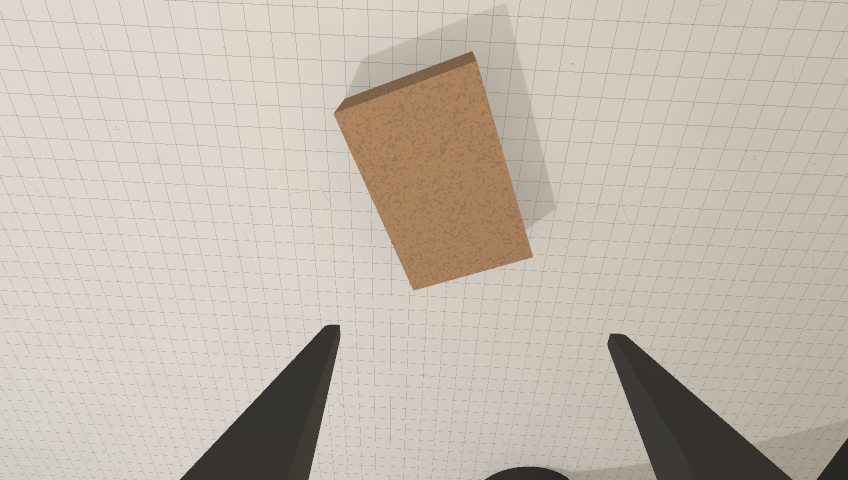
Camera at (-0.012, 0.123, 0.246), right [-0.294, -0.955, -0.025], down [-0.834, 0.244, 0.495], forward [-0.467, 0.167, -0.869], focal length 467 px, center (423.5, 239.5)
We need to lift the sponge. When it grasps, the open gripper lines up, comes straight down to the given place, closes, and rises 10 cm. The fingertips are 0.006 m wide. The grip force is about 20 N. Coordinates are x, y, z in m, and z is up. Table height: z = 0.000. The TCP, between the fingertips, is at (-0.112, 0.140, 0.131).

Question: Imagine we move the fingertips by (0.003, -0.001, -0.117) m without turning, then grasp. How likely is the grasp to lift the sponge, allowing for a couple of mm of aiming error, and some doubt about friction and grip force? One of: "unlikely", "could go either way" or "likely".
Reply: unlikely

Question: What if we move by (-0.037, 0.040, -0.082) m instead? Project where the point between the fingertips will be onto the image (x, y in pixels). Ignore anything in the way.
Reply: (406, 296)

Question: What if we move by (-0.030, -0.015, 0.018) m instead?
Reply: (547, 433)
